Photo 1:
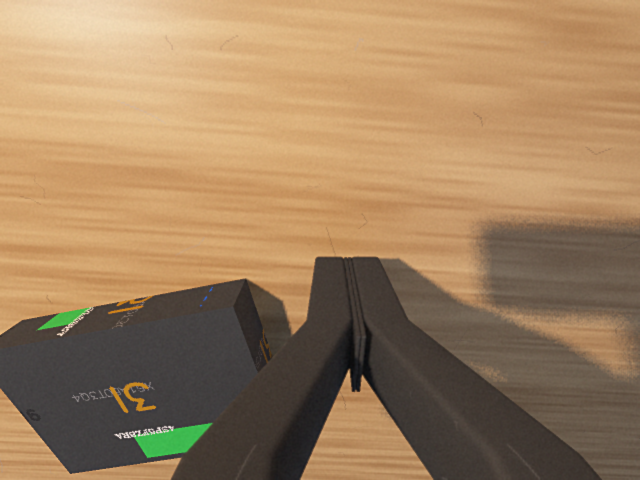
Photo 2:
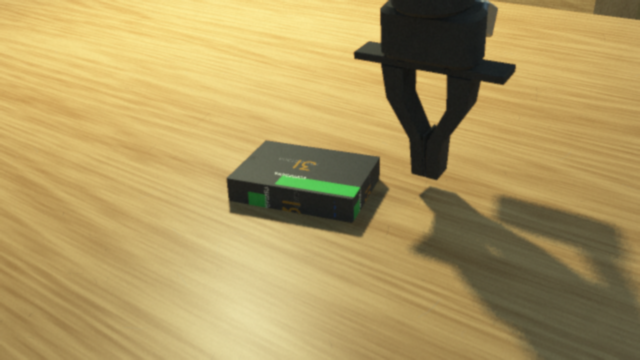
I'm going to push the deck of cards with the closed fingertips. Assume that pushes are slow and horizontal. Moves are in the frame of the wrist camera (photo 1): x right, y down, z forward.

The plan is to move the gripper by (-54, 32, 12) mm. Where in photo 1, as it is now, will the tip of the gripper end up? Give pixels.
(201, 358)

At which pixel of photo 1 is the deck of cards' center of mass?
(153, 381)

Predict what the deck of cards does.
It slides along with almost no turn.

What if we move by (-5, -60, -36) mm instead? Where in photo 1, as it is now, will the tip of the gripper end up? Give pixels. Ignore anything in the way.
(336, 34)
